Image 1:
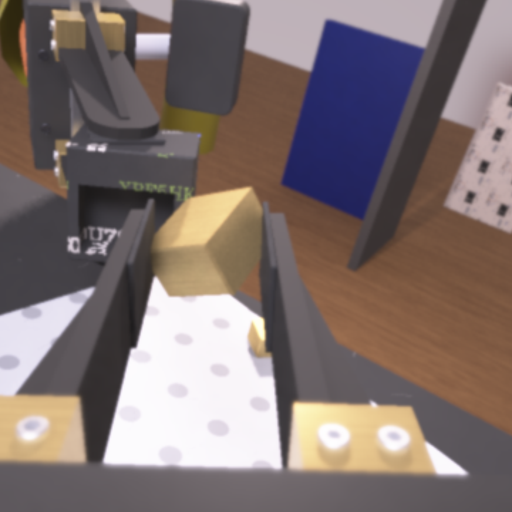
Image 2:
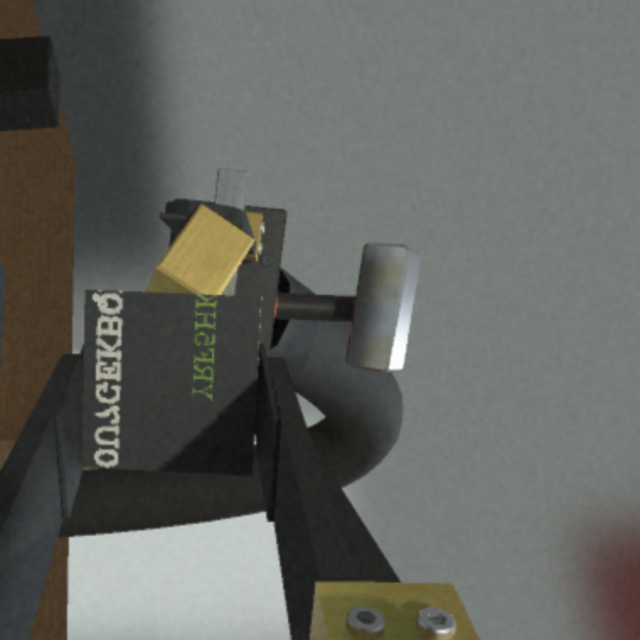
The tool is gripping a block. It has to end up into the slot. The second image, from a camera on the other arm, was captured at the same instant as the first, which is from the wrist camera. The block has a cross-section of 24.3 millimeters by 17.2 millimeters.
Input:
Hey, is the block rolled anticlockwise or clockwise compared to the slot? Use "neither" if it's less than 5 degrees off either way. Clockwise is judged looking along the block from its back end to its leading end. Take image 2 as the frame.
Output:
Anticlockwise
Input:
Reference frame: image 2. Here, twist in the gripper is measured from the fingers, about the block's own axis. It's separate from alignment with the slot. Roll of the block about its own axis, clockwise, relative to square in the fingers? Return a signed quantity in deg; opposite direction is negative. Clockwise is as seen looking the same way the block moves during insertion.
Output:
-30.3
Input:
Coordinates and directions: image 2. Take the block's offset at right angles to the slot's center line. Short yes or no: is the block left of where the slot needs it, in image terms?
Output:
No
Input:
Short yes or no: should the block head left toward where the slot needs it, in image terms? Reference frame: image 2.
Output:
Yes
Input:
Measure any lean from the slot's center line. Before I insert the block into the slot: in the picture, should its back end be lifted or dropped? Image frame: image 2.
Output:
Lifted
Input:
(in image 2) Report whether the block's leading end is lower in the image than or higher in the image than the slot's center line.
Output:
Higher
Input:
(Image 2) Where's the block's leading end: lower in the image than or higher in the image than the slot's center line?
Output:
Higher
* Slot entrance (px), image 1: (125, 222)
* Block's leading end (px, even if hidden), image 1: (232, 215)
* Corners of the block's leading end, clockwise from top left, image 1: (191, 198), (251, 188), (273, 233), (214, 240)
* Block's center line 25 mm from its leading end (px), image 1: (189, 267)
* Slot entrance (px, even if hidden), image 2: (165, 378)
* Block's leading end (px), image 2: (207, 251)
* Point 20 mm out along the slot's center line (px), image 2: (173, 374)
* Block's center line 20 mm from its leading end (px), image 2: (188, 288)
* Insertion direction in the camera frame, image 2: [-0.06, 0.14, -0.99]
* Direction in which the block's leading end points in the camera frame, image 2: [0.27, -0.29, -0.92]
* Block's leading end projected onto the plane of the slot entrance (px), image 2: (205, 248)
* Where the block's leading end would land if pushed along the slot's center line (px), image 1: (232, 205)
